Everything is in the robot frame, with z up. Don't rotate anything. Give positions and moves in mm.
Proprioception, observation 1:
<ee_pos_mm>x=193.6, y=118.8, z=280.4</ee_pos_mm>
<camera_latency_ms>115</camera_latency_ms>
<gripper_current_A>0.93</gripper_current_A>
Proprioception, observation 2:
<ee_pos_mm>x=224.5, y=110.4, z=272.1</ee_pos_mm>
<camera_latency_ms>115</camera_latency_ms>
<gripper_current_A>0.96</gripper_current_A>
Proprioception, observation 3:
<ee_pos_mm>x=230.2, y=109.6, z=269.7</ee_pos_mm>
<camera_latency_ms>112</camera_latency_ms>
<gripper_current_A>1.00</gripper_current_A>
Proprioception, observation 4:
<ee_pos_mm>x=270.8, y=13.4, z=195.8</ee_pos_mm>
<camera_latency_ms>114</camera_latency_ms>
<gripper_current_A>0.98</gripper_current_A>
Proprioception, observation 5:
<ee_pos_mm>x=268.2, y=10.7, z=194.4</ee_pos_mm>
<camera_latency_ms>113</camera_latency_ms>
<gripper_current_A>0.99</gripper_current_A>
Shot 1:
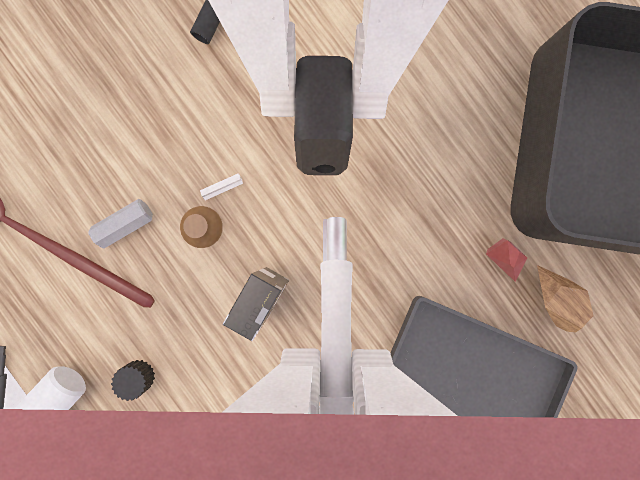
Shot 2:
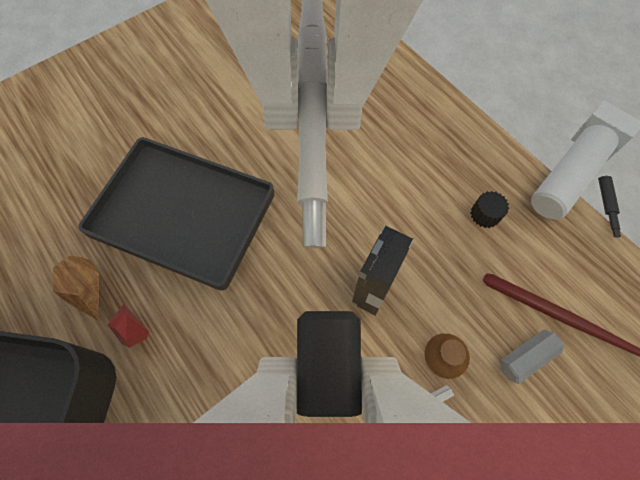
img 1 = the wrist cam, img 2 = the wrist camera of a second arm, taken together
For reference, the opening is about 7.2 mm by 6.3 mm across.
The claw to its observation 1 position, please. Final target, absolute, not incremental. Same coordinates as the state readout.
x=193.6, y=118.8, z=280.4
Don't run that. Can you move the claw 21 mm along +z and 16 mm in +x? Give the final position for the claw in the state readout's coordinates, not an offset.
x=284.2, y=10.7, z=215.4
